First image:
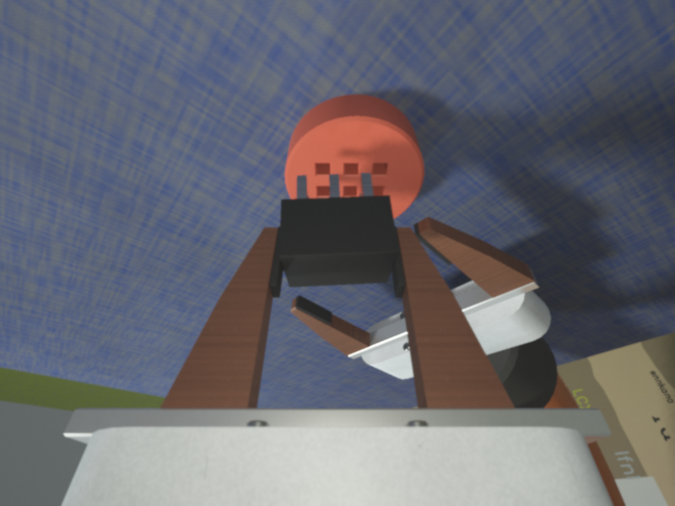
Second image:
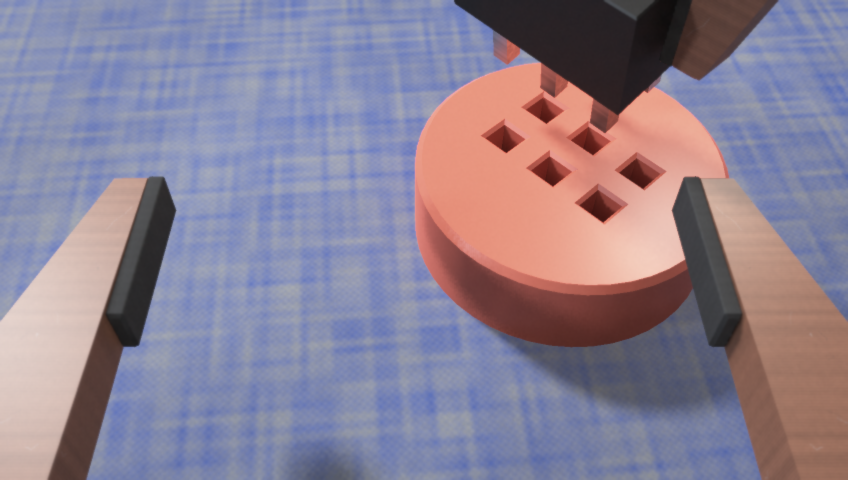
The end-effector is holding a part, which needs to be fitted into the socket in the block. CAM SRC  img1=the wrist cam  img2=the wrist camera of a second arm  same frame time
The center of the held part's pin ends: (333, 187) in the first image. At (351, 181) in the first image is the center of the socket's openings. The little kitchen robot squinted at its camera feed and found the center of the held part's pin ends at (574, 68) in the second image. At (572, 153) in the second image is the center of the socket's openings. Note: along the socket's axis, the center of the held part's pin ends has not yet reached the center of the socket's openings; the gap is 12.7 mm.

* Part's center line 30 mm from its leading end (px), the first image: (337, 254)
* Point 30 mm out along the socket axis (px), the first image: (353, 231)
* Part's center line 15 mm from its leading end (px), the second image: (580, 11)
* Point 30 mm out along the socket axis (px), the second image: (601, 26)
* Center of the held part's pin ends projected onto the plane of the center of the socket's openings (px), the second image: (564, 117)
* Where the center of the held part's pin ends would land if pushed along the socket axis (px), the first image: (334, 168)

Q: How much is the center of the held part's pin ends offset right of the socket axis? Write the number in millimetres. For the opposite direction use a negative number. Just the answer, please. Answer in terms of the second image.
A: -3

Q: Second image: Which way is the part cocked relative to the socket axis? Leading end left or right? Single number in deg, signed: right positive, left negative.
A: 4

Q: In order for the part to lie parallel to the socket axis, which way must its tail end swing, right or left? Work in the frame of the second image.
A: Right

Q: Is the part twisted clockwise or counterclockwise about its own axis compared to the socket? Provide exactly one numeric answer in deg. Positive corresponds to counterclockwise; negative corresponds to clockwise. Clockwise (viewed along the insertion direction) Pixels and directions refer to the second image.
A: 0

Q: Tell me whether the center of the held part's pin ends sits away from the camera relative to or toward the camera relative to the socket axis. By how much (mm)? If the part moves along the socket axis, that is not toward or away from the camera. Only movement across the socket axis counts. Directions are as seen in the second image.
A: Away, 10 mm

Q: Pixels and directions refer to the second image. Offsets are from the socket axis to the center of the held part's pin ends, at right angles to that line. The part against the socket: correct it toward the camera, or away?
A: toward the camera

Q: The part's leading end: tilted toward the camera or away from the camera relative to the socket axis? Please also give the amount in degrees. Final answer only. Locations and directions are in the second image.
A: Away, 12°

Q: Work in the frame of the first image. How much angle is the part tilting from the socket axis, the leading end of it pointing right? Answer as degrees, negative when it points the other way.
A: -3

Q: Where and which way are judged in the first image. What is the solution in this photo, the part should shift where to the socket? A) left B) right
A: B

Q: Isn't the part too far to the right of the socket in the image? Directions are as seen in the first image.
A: No
